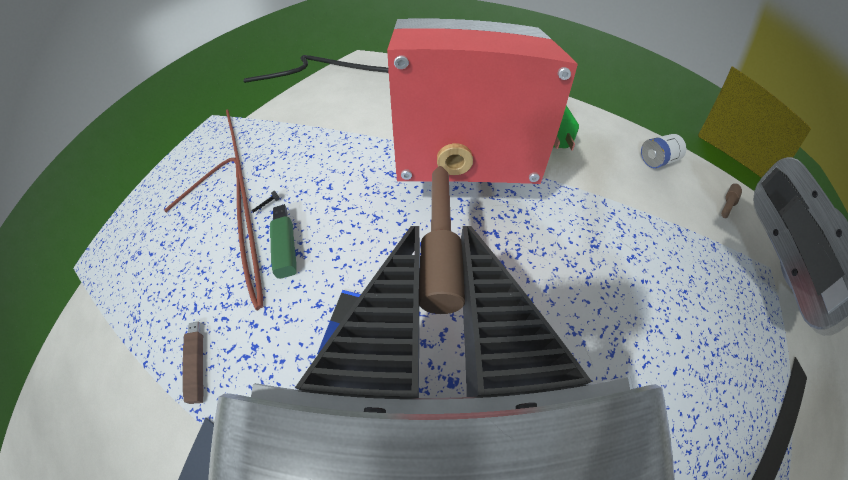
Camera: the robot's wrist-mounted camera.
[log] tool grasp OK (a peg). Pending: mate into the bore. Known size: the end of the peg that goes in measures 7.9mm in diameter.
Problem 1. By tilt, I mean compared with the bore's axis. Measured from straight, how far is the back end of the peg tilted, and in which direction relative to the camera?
3°, toward the camera
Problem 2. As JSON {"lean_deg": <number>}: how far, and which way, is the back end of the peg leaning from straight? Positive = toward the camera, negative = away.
{"lean_deg": 3}
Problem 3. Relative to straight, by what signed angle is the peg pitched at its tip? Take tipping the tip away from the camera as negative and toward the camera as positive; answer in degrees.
-3°
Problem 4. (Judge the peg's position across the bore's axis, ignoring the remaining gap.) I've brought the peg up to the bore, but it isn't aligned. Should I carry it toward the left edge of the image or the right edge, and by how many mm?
The right edge, 7.5 mm
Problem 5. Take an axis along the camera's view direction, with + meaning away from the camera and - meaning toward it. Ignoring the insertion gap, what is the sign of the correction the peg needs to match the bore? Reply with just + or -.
+
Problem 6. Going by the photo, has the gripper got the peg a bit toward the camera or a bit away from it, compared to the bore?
A bit toward the camera, 1.3 mm.
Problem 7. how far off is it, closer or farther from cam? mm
closer, 1.3 mm
